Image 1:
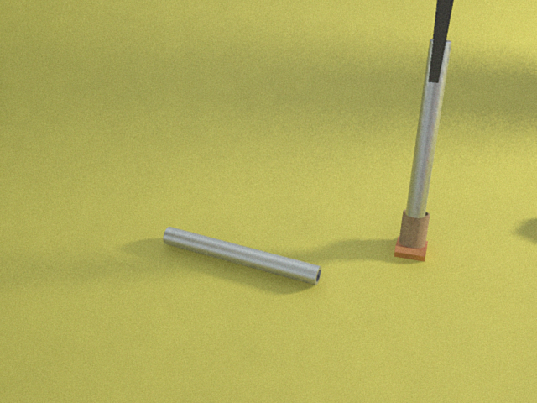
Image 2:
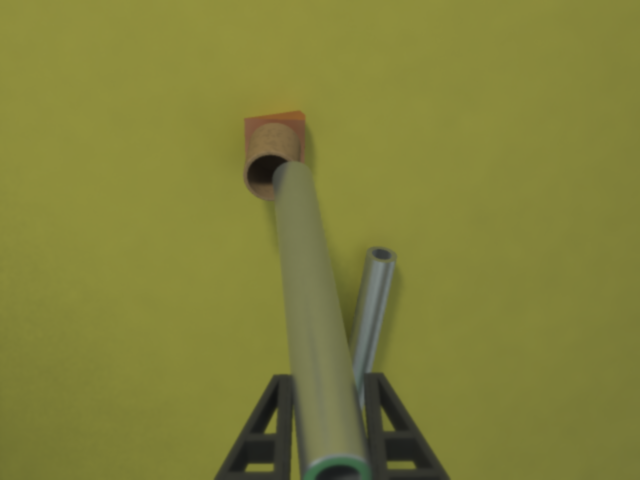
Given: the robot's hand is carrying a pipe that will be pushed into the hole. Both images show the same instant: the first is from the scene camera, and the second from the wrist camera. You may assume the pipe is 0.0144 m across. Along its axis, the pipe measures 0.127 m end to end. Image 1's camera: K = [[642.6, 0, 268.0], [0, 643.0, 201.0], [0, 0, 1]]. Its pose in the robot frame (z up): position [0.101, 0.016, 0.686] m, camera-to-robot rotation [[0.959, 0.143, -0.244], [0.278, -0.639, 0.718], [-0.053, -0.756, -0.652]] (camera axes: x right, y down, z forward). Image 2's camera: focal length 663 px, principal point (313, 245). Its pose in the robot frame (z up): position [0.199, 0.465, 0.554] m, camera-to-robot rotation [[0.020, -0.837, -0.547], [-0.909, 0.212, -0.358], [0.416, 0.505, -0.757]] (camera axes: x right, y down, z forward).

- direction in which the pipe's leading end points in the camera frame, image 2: [-0.09, -0.54, 0.84]
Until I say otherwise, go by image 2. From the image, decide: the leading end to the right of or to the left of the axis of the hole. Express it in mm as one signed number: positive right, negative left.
8
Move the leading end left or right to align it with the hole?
left
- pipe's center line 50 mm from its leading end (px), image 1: (424, 150)
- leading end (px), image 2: (292, 179)
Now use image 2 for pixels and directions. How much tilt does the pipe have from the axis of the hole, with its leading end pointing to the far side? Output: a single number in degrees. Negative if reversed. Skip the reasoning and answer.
0.6
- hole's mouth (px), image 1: (416, 212)
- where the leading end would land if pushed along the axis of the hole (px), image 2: (292, 178)
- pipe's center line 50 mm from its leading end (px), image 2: (304, 258)
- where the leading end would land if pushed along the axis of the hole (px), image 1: (415, 215)
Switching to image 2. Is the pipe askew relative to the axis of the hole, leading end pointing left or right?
left
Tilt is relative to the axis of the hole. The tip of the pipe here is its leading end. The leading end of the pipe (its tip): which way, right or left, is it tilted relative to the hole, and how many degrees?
Left, 5.5°
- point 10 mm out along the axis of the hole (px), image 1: (418, 199)
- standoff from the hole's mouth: 1 mm
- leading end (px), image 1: (415, 214)
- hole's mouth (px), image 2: (271, 176)
